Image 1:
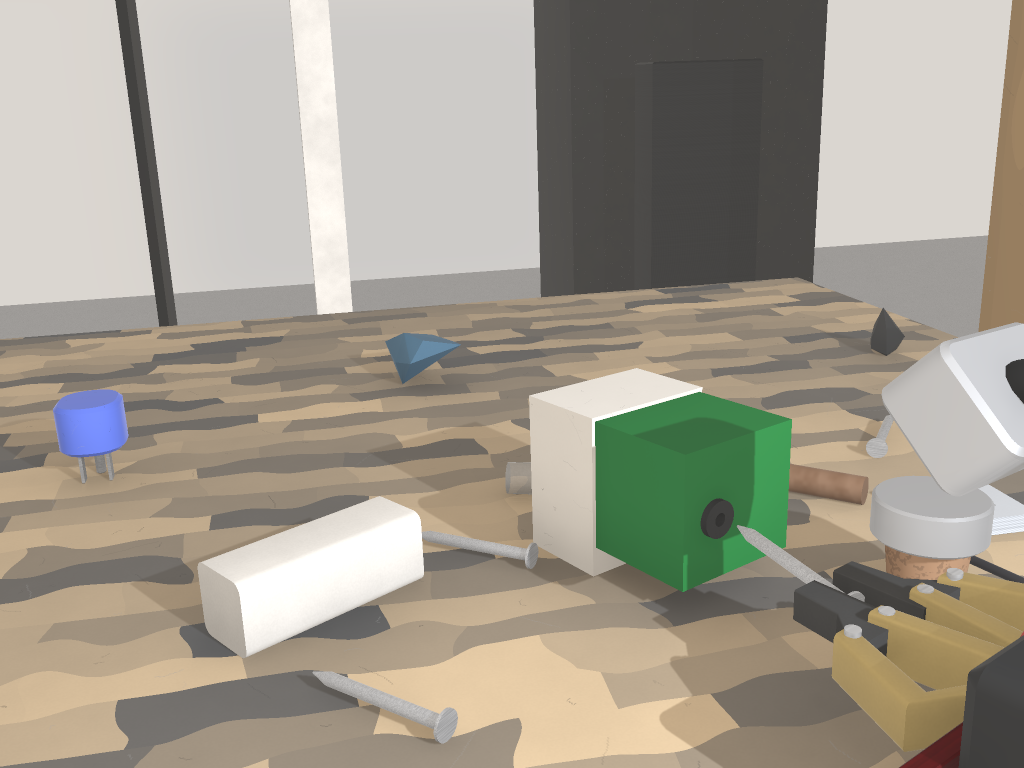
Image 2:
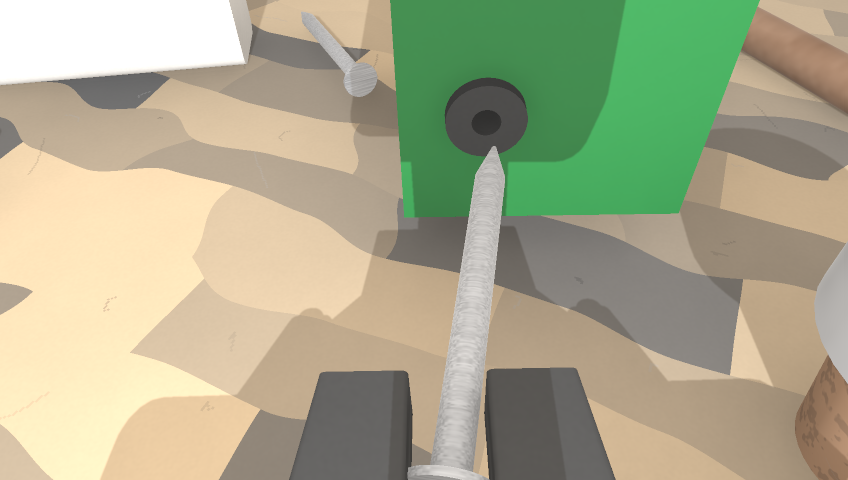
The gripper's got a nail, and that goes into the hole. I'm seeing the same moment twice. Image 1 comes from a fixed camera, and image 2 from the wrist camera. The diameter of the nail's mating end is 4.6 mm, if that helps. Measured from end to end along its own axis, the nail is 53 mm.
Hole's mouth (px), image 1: (720, 519)
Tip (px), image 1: (737, 525)
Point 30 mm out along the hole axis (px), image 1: (790, 549)
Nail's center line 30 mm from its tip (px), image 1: (798, 569)
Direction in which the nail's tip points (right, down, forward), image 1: [-0.46, -0.34, 0.82]
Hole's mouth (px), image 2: (486, 122)
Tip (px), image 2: (494, 147)
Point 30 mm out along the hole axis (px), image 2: (502, 251)
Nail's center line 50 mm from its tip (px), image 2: (452, 461)
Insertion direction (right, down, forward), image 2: [0.01, -0.71, 0.71]
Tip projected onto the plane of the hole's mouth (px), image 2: (490, 122)
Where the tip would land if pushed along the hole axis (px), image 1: (721, 519)
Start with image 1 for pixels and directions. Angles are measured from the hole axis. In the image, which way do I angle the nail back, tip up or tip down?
Tip down
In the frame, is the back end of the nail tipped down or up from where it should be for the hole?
down
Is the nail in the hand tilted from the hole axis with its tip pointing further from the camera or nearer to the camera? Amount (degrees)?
Further, 4.8 degrees
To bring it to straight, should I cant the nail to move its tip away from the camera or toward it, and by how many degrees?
Tip toward the camera, 4.8°
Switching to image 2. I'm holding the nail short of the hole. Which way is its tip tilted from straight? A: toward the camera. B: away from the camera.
A
